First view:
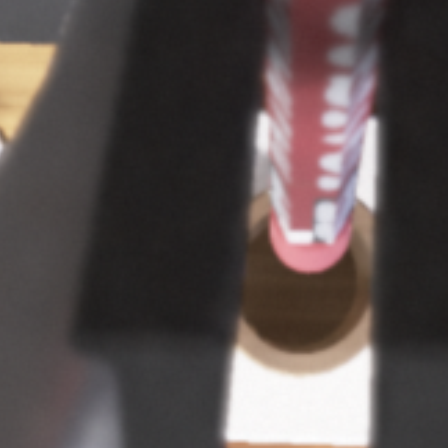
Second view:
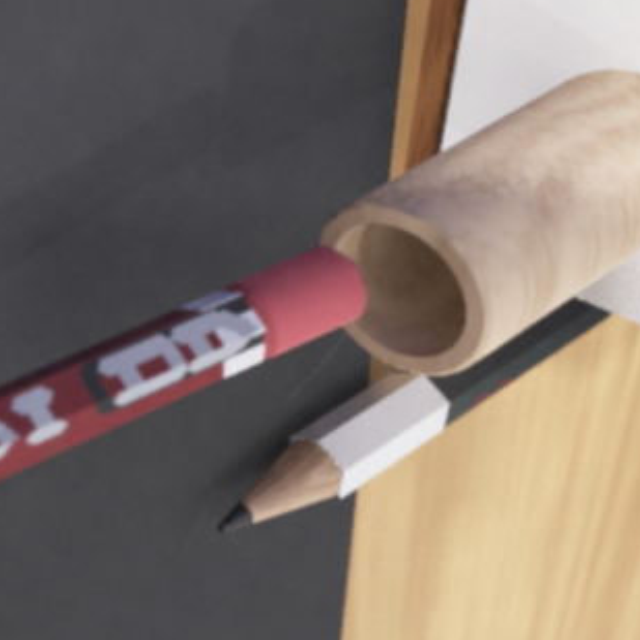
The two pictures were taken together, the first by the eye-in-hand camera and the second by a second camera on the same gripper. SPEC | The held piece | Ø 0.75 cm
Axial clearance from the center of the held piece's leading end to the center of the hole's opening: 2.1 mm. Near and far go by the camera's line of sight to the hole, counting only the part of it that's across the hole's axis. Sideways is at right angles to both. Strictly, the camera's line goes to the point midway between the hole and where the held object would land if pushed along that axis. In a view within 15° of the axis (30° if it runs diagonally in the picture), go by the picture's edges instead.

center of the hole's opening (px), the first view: (304, 276)
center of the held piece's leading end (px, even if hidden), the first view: (310, 231)
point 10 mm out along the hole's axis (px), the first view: (307, 274)
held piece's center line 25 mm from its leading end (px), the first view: (314, 167)
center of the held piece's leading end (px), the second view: (343, 279)
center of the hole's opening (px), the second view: (395, 290)
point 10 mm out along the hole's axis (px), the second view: (320, 337)
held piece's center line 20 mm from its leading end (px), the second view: (163, 359)
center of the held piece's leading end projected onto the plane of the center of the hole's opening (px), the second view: (358, 270)
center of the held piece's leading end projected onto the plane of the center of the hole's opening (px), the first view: (310, 232)

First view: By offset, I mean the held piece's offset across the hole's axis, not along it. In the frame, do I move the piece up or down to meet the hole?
down

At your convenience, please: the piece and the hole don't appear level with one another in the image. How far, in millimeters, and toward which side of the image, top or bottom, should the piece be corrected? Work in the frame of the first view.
Toward the bottom, 3.9 mm

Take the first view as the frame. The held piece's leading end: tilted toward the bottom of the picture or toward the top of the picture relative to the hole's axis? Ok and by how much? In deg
9° down

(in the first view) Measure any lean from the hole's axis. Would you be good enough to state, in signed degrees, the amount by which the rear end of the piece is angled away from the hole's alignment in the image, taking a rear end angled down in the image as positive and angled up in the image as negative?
-9°

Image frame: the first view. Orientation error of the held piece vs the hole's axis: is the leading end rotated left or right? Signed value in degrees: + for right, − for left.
1

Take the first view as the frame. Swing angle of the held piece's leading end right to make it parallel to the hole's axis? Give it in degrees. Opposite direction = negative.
-1

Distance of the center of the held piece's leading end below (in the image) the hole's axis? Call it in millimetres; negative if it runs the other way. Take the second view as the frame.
-3.3

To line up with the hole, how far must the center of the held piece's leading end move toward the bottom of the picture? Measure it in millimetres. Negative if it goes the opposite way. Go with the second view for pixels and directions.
3.3
